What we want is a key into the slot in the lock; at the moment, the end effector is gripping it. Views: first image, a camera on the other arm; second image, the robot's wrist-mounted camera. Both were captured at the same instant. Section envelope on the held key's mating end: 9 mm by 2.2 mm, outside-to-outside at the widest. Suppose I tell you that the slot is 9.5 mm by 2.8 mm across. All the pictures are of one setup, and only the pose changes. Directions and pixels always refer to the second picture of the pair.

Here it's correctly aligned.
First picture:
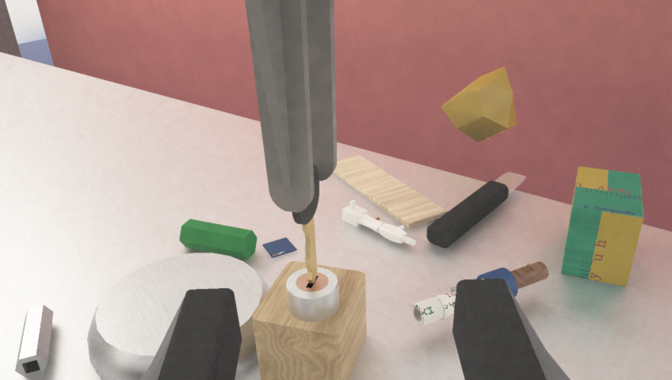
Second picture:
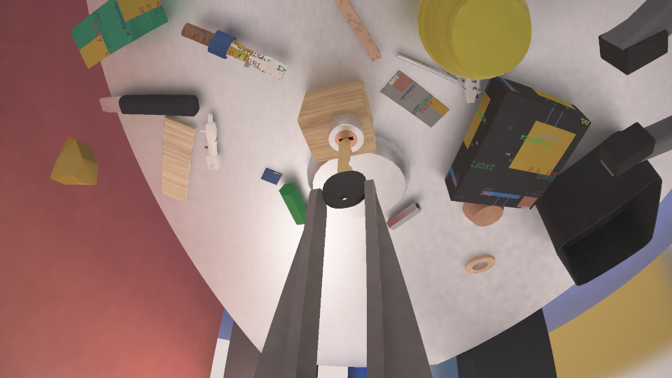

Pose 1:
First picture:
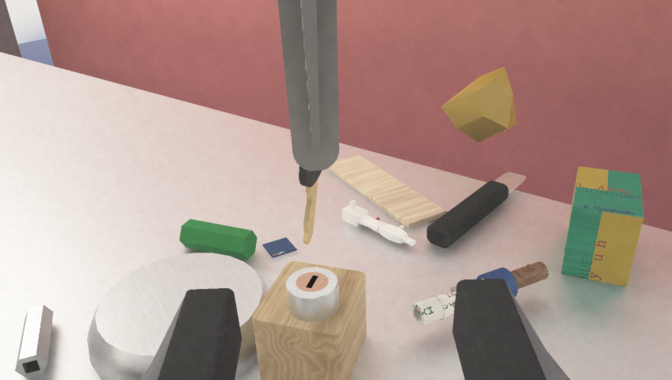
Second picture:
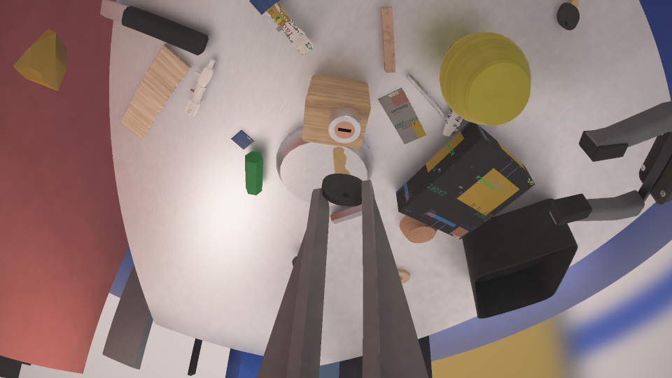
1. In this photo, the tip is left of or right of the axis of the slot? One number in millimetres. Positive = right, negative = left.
-3.1
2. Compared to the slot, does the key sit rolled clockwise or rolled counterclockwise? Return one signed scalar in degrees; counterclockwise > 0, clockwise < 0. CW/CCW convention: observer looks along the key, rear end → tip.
-1
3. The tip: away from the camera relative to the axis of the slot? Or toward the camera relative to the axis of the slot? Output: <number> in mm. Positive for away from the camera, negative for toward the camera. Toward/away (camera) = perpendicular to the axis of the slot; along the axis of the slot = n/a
2.0
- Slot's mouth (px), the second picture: [344, 130]
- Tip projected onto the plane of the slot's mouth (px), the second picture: [340, 132]
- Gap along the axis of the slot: 19.0 mm

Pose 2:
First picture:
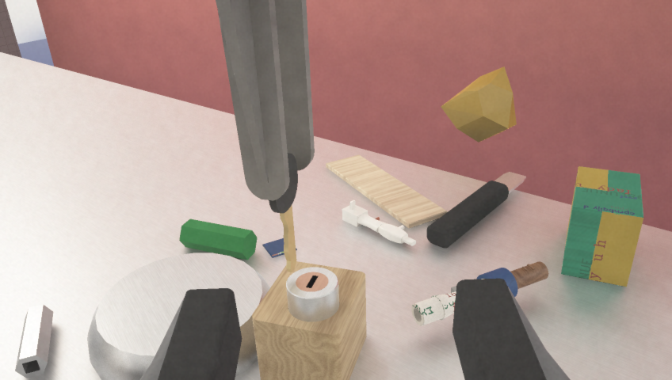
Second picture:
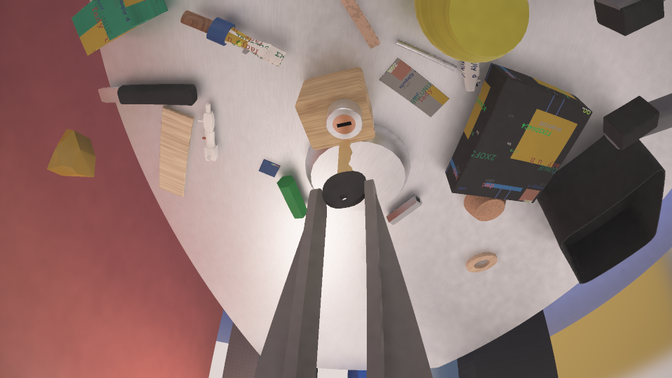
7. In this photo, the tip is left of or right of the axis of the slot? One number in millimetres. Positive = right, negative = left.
1.9
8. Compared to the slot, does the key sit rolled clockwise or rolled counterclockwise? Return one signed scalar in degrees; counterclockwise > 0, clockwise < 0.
0
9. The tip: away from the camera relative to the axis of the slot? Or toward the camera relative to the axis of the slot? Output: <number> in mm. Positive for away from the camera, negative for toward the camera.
10.3
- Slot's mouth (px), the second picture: [344, 124]
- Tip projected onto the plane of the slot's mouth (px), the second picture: [346, 137]
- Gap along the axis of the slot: 3.5 mm
